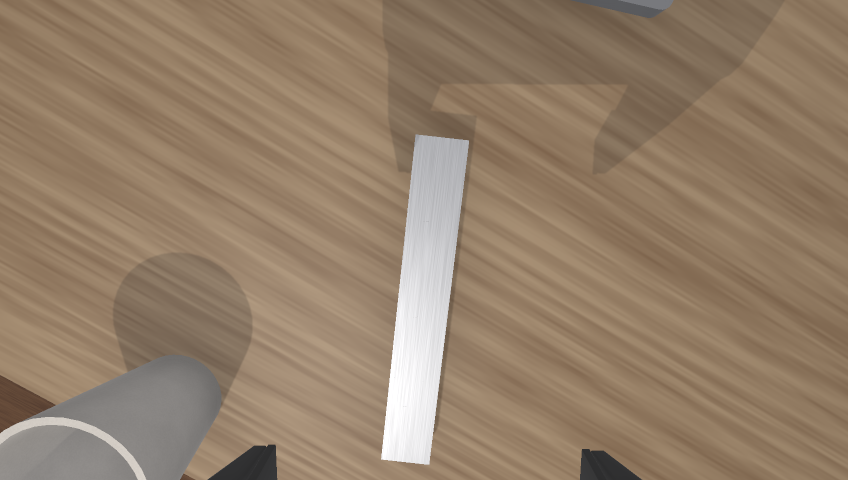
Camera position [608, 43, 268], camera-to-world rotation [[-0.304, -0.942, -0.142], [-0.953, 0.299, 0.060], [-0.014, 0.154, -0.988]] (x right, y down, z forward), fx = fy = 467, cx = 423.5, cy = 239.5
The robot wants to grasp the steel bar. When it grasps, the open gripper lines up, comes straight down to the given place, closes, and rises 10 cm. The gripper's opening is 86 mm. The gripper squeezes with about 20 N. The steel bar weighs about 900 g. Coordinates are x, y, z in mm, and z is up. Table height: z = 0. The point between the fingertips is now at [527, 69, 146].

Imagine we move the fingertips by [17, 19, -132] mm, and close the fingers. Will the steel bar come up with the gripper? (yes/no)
yes

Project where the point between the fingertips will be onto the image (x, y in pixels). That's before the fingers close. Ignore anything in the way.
[388, 302]

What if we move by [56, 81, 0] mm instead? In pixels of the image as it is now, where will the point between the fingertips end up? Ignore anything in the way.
[89, 373]

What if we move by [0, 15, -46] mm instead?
[390, 405]

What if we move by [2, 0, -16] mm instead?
[425, 432]

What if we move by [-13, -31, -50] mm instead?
[513, 396]

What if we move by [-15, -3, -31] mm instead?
[449, 450]
